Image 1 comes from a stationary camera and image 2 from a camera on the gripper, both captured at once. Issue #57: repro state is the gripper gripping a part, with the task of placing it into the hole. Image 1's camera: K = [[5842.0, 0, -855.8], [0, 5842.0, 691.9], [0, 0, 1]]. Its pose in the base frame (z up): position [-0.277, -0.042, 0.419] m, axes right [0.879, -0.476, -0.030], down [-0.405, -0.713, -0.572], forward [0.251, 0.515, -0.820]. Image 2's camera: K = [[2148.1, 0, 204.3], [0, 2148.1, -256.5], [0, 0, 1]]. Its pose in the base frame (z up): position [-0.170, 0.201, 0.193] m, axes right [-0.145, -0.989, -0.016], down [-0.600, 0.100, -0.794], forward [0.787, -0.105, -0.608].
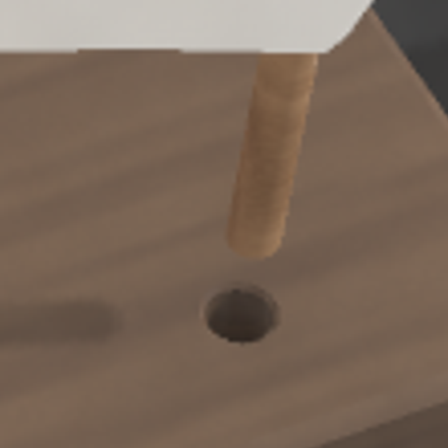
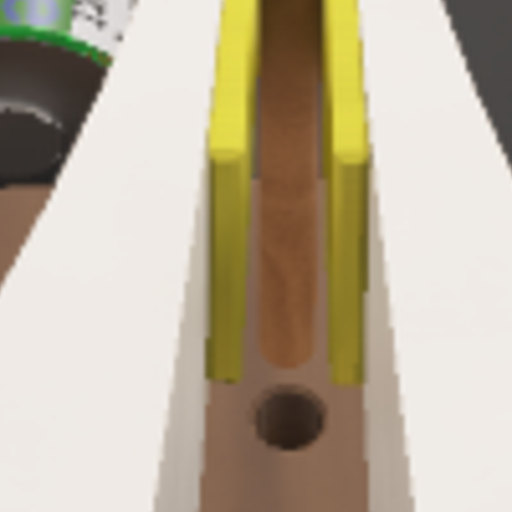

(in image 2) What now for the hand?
It's lined up and straight, so push it straight in.
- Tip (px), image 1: (253, 237)
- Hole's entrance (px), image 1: (239, 312)
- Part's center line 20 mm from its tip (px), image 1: (285, 72)
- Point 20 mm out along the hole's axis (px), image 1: (271, 153)
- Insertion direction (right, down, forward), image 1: [0.03, 0.57, 0.82]
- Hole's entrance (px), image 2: (288, 417)
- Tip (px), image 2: (287, 344)
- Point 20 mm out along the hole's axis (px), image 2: (290, 257)
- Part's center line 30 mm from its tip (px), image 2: (289, 76)
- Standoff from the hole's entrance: 9.4 mm
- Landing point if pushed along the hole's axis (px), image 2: (286, 417)
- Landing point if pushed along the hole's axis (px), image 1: (238, 311)
